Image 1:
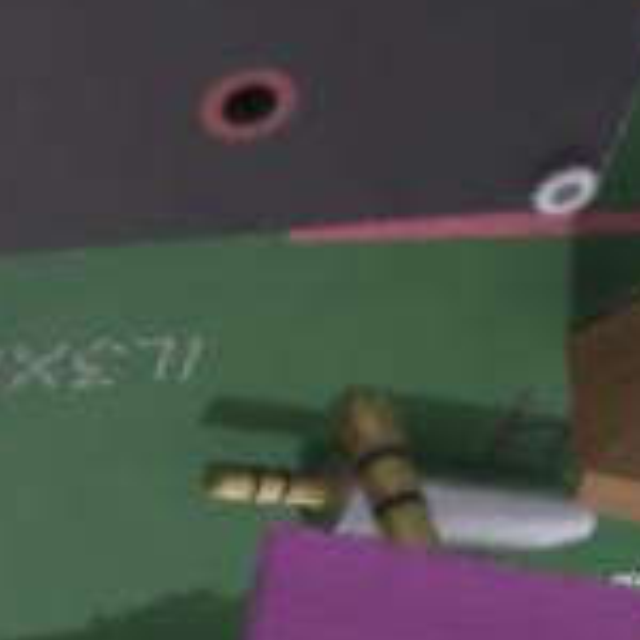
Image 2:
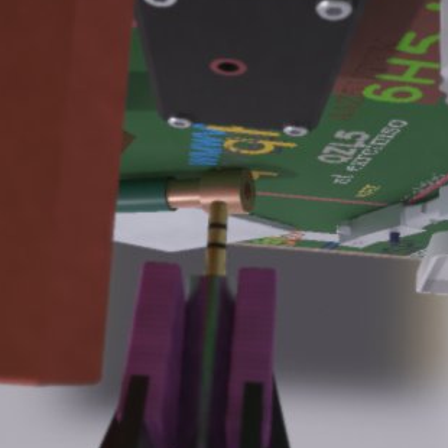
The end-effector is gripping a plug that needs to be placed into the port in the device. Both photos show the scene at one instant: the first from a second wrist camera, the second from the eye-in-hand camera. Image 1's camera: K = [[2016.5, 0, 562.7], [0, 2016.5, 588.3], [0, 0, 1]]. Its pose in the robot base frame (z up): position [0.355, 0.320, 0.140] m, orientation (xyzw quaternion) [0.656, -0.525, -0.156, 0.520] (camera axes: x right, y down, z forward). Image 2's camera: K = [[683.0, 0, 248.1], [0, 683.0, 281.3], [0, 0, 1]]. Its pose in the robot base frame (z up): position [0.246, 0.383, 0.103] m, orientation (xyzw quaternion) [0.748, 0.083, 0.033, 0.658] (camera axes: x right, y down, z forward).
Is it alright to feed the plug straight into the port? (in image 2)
Yes. It's lined up and straight, so slide it straight in.
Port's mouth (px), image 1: (248, 104)
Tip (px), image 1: (361, 405)
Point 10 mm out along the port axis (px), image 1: (290, 216)
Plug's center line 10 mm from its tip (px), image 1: (410, 537)
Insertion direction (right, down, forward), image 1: [-0.34, -0.85, 0.41]
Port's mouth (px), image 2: (228, 67)
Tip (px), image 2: (219, 202)
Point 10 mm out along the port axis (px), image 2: (224, 118)
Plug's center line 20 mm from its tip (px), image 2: (211, 312)
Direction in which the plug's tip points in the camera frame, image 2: [0.06, -0.99, 0.13]
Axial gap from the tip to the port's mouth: 25.6 mm
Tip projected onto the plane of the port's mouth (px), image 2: (228, 67)
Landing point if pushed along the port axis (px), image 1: (249, 104)
